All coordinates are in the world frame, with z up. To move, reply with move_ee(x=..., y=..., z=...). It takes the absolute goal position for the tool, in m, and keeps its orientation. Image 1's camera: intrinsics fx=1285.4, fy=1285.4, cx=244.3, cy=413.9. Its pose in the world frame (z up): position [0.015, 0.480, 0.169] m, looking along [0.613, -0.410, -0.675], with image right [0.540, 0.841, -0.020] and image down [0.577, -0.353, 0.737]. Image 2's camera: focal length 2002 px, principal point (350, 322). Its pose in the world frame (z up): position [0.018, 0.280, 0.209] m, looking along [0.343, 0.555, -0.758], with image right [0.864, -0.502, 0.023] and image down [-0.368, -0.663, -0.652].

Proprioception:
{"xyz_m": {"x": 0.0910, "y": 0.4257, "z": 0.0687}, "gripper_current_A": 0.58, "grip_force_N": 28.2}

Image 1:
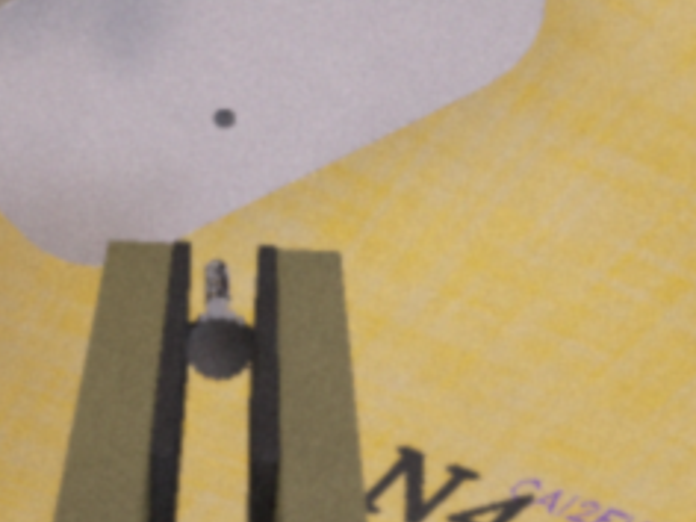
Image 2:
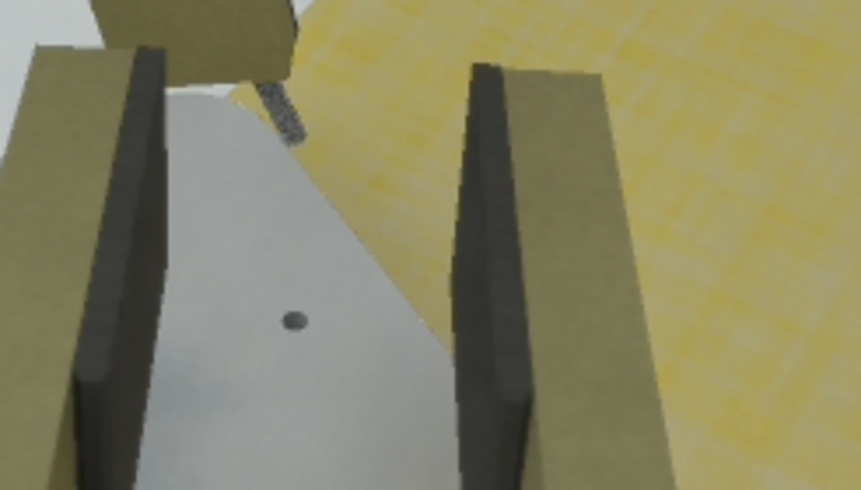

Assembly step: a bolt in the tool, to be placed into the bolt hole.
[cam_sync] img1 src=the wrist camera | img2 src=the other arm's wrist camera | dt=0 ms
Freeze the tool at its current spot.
move_ee(x=0.0910, y=0.4257, z=0.0687)
